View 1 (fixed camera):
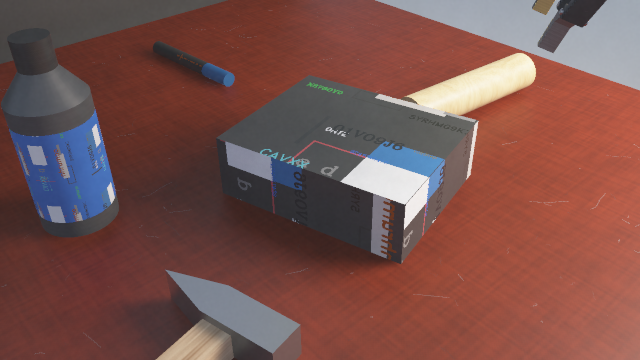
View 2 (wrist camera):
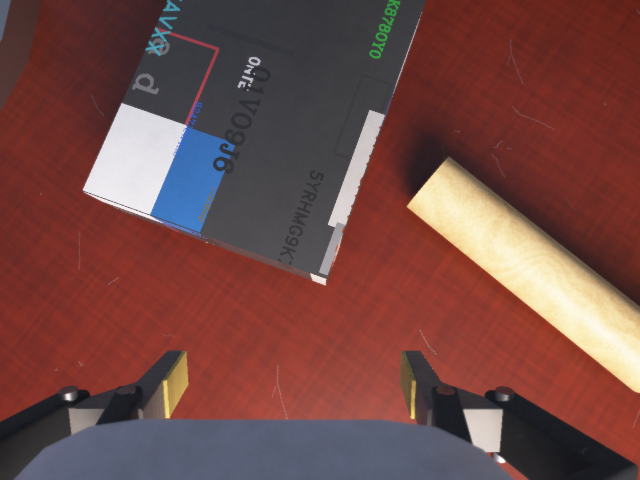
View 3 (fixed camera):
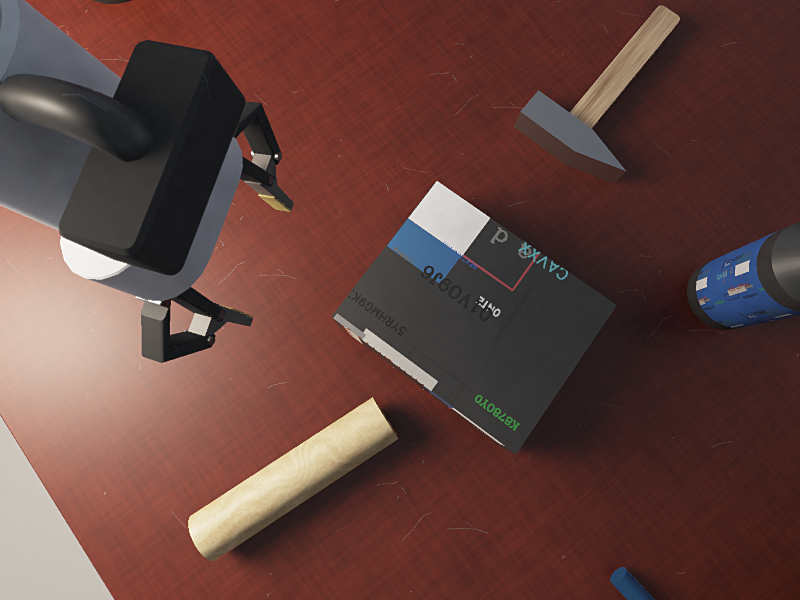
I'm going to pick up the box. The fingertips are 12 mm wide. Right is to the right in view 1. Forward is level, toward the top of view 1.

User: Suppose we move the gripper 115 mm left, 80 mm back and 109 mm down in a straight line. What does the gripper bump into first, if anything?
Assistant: The box
